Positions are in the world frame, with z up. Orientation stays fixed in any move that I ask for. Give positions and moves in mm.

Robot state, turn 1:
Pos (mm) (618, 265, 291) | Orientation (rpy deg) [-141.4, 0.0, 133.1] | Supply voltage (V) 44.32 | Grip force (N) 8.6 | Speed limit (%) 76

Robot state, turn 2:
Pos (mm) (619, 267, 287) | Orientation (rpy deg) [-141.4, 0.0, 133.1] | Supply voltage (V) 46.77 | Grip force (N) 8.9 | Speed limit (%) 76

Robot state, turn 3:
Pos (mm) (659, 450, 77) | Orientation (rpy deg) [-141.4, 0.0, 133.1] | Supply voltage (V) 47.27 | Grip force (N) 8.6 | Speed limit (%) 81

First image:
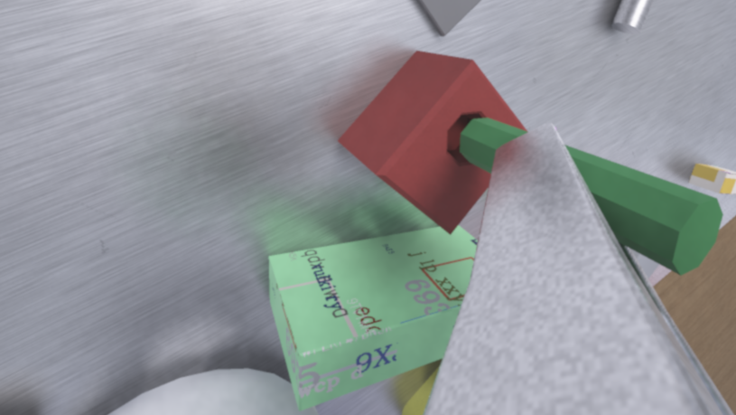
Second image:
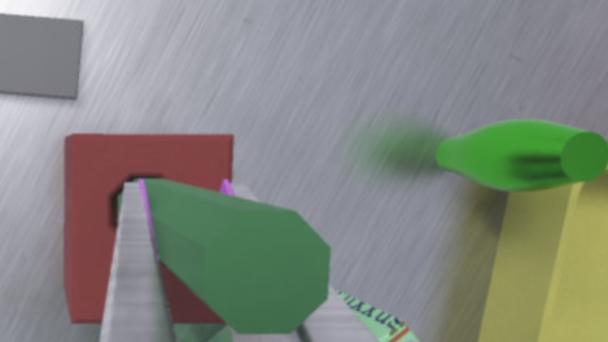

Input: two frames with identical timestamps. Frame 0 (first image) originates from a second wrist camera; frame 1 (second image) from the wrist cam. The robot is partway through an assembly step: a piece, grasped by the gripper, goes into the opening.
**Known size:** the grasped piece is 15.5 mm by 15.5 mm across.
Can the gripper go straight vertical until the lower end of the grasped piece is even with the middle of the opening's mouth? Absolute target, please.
(659, 450, 73)
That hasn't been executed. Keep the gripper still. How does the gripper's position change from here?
(0, 0, 0)
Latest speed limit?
81%
